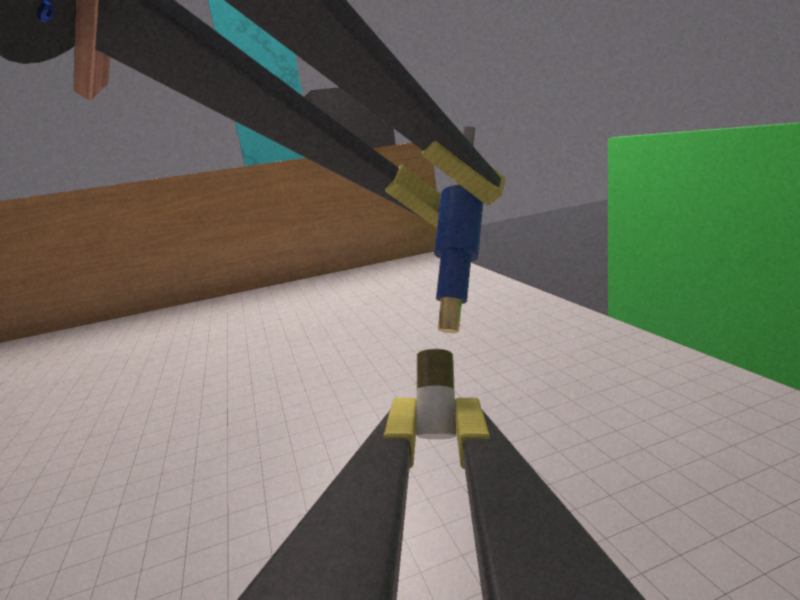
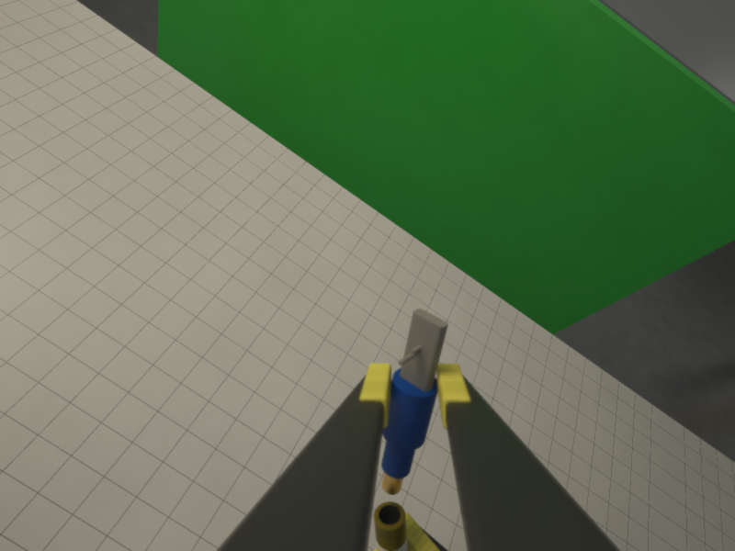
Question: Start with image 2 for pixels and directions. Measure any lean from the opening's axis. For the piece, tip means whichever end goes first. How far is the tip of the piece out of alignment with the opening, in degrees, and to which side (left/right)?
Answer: 12.0 degrees, left

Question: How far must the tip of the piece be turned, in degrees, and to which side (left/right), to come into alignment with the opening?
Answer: 12.0 degrees, right

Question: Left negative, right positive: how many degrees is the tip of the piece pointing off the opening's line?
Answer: -12.0°

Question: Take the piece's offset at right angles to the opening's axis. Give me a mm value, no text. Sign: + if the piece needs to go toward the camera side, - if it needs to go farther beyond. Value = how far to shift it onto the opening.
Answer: 4.5

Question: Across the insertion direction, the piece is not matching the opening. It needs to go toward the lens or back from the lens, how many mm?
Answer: Toward the lens, 4.5 mm.

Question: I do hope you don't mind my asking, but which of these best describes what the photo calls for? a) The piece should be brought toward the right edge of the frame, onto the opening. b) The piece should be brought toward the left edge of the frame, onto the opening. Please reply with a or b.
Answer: b

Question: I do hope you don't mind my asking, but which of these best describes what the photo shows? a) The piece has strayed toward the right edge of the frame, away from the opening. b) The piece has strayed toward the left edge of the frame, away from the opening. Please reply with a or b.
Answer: a

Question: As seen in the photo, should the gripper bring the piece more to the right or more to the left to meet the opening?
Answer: It should bring it more to the left.
